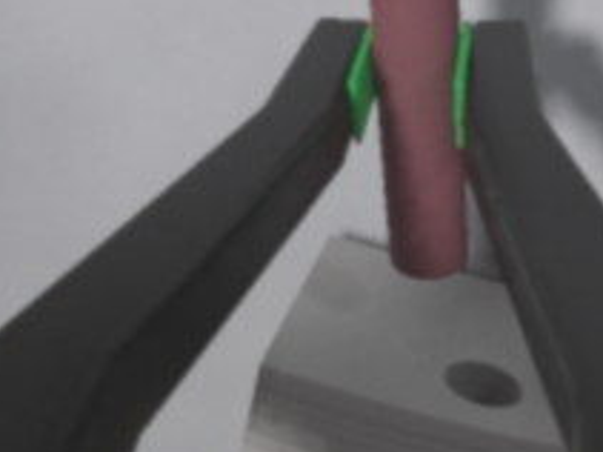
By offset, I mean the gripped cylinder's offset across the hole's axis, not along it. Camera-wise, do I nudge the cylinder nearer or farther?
nearer
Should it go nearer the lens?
Yes
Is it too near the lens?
No
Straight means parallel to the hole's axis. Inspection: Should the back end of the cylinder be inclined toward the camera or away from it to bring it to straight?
The back end should be inclined 16° away from the camera.
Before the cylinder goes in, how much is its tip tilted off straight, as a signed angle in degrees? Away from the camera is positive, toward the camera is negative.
+16°
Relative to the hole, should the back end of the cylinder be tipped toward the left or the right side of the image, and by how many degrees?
Toward the right side, 14 degrees
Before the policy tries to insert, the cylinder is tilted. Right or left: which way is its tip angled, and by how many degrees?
Right, 14 degrees
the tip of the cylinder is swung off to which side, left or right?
right
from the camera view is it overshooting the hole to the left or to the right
to the left
